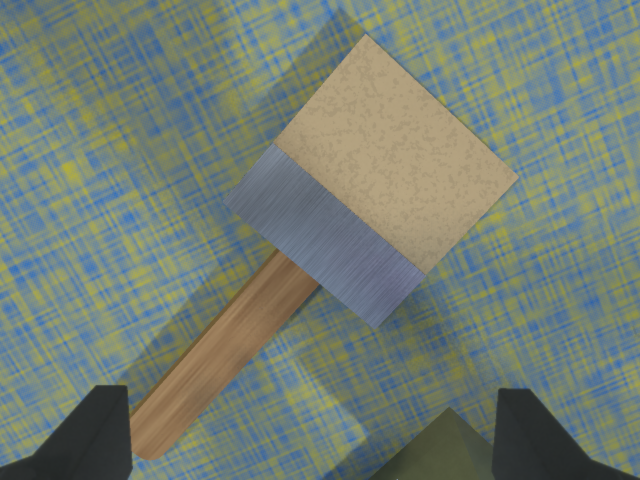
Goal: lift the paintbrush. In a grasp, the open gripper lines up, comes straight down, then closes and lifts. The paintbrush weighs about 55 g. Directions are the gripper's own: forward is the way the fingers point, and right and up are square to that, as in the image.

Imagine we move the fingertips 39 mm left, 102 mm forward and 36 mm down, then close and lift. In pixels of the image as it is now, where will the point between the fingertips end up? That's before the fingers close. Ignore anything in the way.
(207, 370)

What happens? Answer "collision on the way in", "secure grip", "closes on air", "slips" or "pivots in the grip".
secure grip

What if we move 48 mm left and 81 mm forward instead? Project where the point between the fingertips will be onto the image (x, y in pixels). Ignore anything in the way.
(165, 296)
